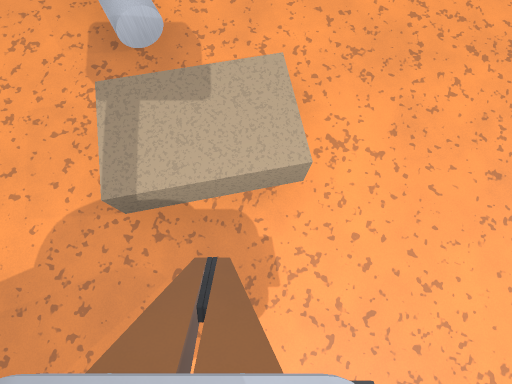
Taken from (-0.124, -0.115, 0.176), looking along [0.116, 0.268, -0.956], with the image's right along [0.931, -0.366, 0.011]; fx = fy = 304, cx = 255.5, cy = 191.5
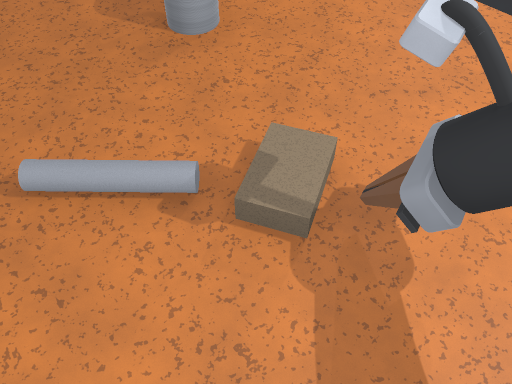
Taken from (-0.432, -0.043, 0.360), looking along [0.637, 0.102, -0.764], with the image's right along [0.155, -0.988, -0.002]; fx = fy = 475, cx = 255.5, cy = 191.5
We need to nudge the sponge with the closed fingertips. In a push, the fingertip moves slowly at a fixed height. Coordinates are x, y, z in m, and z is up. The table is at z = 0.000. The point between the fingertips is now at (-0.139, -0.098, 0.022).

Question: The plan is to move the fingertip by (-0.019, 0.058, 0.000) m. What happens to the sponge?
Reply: It slides, and turns clockwise by about 15° (seen from above).
